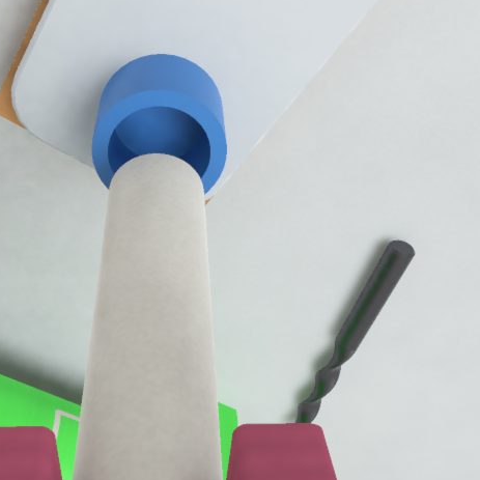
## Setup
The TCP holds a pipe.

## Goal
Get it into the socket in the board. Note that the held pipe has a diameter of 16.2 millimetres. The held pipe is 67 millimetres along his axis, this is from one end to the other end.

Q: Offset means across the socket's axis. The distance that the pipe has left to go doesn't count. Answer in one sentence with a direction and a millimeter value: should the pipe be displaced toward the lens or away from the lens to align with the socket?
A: It should be displaced 4 mm toward the lens.
